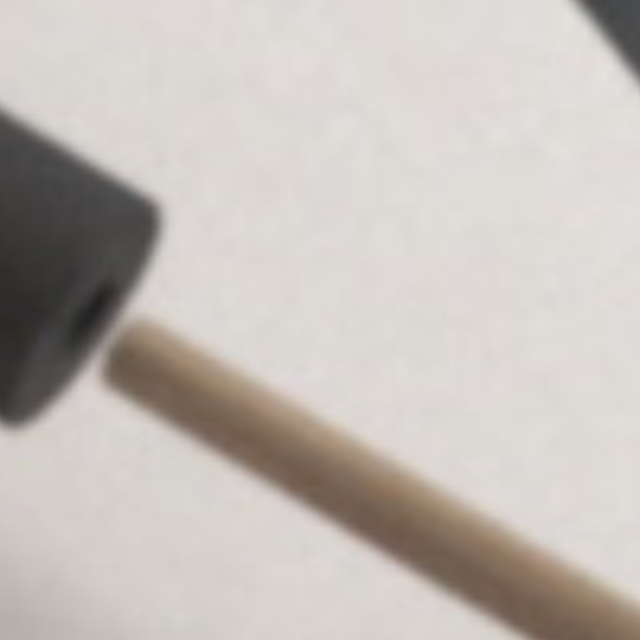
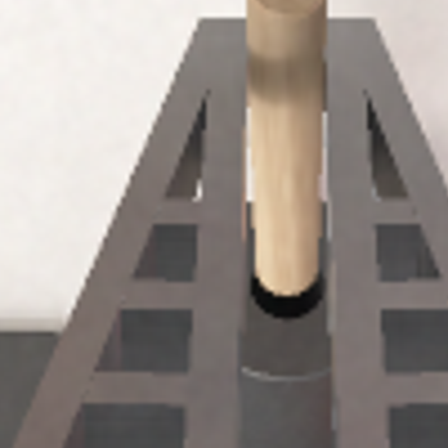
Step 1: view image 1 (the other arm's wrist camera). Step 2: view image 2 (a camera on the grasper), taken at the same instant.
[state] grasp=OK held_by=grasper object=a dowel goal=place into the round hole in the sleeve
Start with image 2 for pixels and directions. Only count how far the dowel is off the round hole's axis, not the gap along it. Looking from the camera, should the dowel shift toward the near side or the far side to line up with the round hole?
Near side
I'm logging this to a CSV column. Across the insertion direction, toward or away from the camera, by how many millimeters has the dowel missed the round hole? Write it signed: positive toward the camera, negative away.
-0.8
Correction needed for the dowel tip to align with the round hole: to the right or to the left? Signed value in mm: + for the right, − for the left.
0.1
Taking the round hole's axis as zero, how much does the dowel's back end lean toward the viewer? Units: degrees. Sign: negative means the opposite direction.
2
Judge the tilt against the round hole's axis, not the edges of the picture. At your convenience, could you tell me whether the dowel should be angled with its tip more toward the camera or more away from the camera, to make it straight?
Toward
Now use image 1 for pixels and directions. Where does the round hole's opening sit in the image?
(88, 319)
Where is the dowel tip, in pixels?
(118, 347)
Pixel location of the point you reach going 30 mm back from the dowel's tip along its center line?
(496, 571)
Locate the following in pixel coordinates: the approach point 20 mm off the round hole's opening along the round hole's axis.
(327, 470)
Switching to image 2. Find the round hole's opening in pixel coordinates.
(287, 285)
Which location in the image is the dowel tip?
(286, 267)
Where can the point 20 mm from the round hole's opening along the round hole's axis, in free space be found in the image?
(287, 205)
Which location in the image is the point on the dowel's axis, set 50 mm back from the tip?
(286, 50)
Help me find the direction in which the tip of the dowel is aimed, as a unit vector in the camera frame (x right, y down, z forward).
[0.00, 0.57, 0.82]
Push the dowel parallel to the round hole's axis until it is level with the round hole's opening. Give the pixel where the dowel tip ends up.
(286, 277)
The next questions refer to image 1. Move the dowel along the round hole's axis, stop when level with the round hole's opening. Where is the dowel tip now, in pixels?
(85, 326)
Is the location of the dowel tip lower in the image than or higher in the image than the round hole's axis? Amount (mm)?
Lower, 0.6 mm
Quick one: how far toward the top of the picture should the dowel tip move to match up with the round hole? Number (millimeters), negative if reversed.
0.6
